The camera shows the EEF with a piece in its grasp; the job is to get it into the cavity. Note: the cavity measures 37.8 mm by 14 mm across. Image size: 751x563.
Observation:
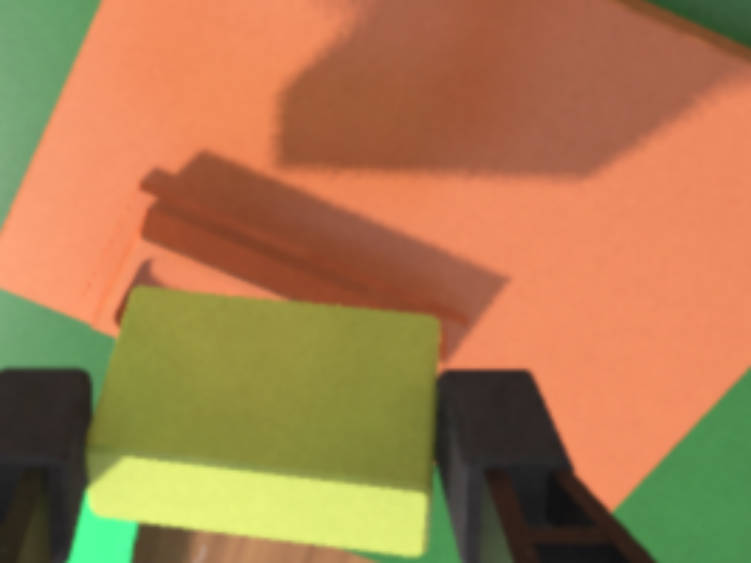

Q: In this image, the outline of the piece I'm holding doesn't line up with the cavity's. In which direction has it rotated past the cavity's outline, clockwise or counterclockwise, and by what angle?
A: Counterclockwise, 24°.

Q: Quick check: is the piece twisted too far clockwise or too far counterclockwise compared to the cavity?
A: counterclockwise

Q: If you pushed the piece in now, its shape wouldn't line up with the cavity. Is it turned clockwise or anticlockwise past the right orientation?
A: It's turned anticlockwise past it.

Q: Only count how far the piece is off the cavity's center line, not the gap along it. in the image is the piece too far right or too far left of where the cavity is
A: too far right

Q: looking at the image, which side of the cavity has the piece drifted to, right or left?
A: right

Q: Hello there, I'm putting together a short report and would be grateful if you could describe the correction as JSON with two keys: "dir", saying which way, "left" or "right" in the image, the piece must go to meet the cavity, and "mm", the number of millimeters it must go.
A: {"dir": "left", "mm": 2}

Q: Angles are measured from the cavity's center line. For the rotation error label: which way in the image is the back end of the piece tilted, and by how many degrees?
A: Left, 2°

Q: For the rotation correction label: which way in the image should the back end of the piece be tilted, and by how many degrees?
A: Right, 2°

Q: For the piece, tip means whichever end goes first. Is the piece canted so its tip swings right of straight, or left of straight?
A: Right

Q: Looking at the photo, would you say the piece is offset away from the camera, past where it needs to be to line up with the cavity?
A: No

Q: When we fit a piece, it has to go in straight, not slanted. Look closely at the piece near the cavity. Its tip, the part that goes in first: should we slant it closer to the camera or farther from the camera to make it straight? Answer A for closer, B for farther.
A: B

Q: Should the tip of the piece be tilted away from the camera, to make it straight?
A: Yes
